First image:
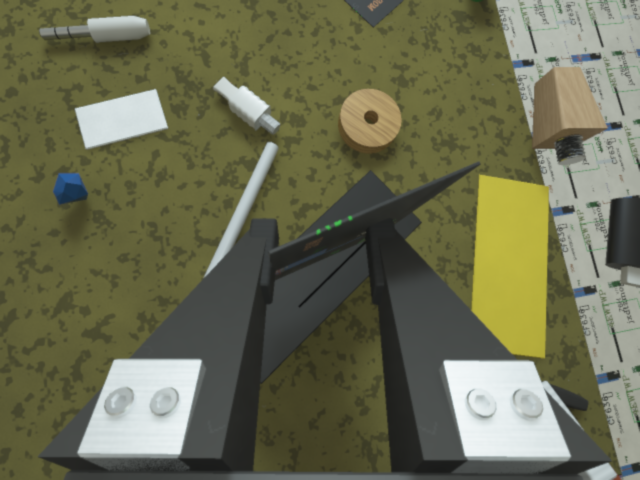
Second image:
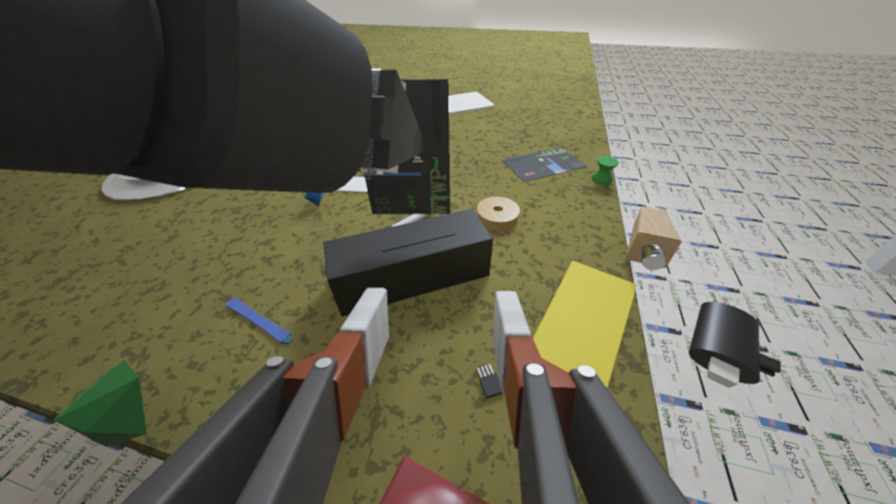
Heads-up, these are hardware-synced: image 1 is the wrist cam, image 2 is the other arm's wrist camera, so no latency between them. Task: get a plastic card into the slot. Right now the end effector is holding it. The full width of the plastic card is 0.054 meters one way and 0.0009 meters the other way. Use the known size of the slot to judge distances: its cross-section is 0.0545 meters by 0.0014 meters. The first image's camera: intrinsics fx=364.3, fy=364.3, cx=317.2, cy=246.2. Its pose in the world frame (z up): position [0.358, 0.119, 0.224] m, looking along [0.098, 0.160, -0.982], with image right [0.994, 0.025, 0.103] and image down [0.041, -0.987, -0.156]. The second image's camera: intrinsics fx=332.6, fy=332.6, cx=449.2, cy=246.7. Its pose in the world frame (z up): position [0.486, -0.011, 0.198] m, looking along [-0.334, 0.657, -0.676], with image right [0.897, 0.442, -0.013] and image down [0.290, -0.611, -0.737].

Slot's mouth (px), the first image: (337, 269)
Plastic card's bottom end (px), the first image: (328, 255)
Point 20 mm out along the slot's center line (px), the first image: (344, 265)
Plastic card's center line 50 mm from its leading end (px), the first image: (349, 235)
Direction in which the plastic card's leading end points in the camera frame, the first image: [-0.10, 0.16, 0.98]
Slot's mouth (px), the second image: (419, 242)
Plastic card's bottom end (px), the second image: (411, 214)
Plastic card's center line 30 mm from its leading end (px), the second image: (406, 175)
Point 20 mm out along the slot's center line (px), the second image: (417, 220)
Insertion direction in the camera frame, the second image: [0.01, 0.74, 0.68]
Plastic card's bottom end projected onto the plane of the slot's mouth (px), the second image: (413, 236)
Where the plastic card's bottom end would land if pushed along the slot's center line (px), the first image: (323, 261)
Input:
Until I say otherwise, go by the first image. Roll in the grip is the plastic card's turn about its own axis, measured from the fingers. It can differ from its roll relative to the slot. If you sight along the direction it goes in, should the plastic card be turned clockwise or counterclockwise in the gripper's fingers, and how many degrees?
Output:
Clockwise, 24.5 degrees
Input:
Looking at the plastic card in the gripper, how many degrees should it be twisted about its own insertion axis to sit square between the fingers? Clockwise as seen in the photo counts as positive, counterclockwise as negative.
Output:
24.5°
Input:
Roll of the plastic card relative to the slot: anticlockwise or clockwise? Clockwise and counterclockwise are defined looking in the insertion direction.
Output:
Clockwise
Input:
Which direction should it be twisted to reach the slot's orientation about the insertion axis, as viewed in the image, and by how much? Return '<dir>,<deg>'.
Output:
counterclockwise,19.8
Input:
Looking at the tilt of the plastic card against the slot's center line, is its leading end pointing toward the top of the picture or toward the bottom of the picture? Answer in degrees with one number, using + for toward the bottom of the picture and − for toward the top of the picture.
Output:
0.0
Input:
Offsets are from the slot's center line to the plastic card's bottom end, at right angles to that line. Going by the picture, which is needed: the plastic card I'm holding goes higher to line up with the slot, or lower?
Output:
lower
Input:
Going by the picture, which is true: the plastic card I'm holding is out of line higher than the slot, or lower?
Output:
higher
